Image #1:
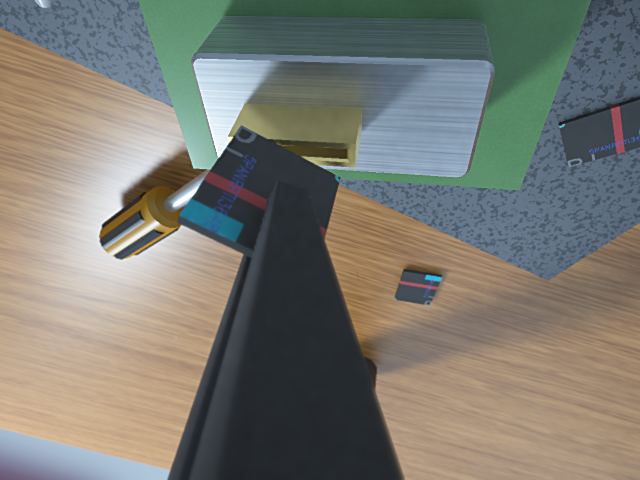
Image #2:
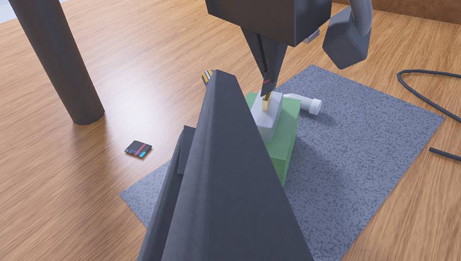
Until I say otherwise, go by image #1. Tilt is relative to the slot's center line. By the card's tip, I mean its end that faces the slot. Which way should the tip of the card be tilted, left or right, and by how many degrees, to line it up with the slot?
Left, 3 degrees
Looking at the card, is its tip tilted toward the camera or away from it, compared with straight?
away
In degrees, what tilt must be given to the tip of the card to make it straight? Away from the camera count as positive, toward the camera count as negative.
-7°
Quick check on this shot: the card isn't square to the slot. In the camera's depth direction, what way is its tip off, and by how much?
Away from the camera, 7°
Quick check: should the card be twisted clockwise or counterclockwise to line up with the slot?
counterclockwise
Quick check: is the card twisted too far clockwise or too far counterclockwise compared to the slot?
clockwise
